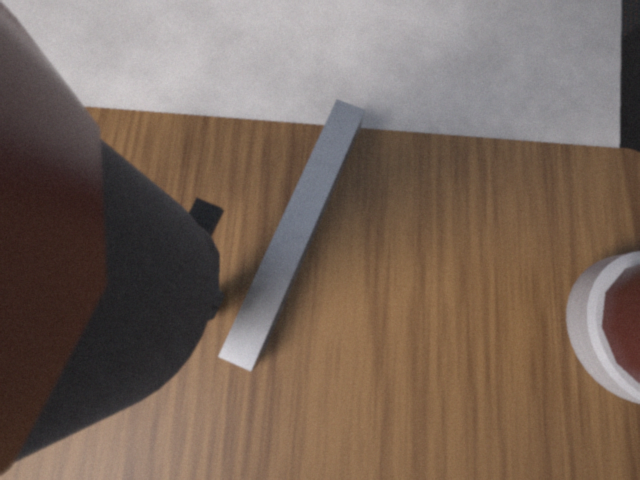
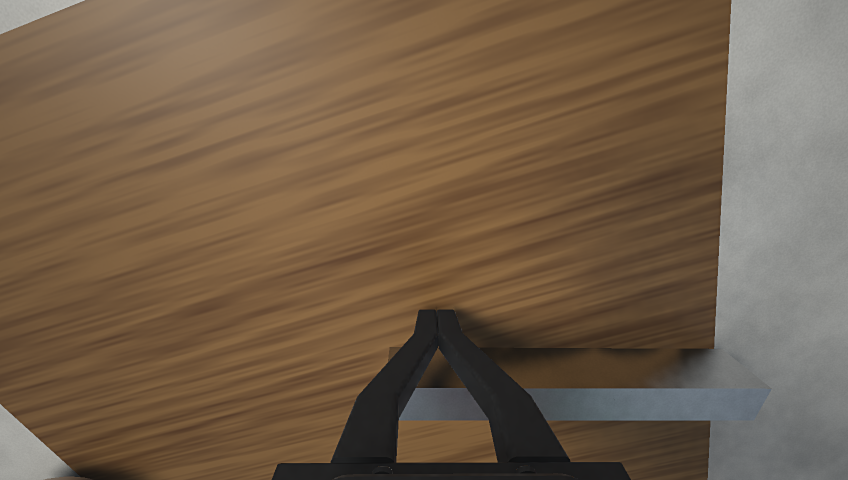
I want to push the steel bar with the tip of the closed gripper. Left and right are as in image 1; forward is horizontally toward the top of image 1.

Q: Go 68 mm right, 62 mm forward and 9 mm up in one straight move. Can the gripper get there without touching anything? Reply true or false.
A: false
